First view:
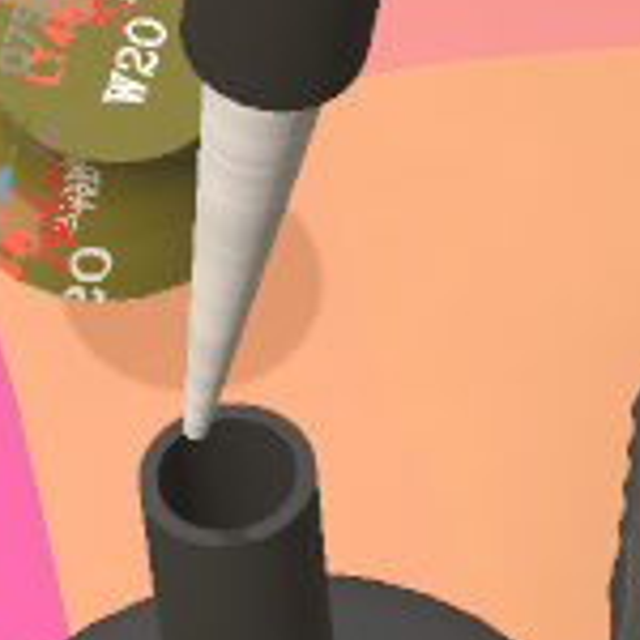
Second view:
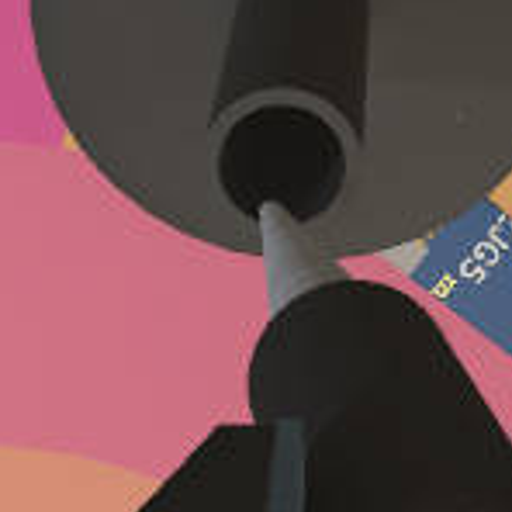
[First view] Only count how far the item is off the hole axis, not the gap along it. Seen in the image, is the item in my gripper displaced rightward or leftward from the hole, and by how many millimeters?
Leftward, 2.2 mm

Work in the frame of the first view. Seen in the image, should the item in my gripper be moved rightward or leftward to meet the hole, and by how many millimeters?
Rightward, 2.2 mm

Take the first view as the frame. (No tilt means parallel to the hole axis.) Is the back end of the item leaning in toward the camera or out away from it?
toward

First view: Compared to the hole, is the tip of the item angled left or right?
Left.
